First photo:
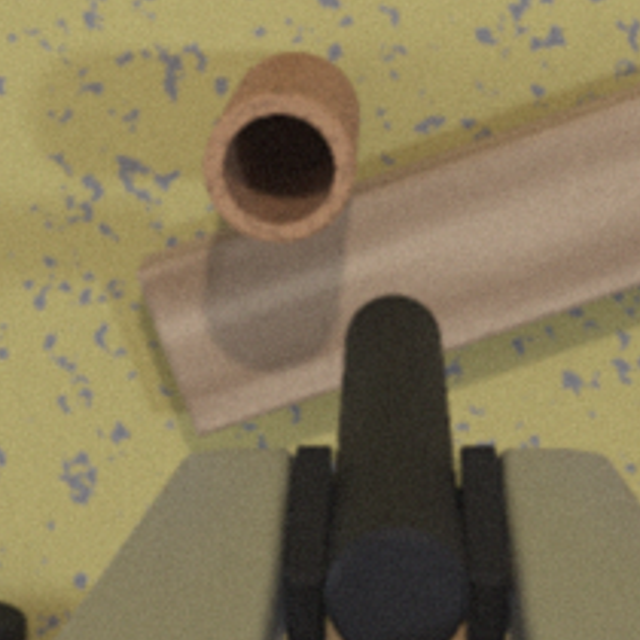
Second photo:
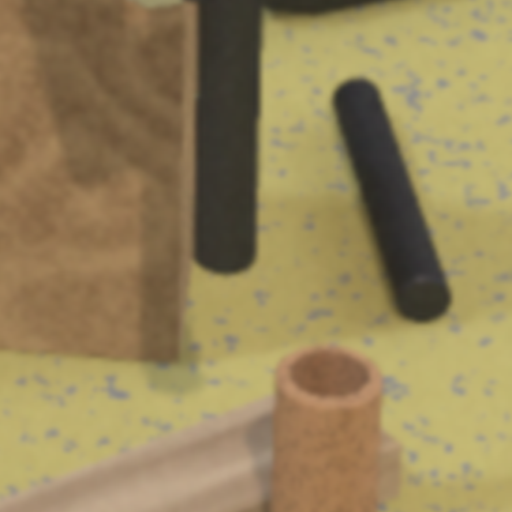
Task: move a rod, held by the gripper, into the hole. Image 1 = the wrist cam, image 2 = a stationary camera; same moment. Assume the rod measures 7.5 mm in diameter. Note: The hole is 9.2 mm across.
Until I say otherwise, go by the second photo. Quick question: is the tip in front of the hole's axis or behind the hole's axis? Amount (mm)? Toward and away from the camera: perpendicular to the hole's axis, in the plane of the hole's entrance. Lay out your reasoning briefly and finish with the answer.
Tip at (224, 260), hole at (329, 374)
Gap along the axis ≈ 9.1 mm
Pushed straight in, it lands at (223, 325)
Its miss has a component of 41.8 px away from the viewer
Scale that way ≈ 5.02 px/mm
Offset = 41.8 / 5.02 = 8.3 mm
So: 8.3 mm behind
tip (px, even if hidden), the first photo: (393, 340)
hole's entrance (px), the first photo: (279, 169)
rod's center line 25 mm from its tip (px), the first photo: (394, 437)
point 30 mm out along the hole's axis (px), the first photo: (255, 246)
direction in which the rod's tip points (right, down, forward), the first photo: [-0.01, -0.15, 0.99]
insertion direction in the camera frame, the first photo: [-0.01, -0.15, 0.99]
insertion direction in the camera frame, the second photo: [0.03, 0.92, 0.39]
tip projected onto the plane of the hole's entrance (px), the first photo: (392, 311)
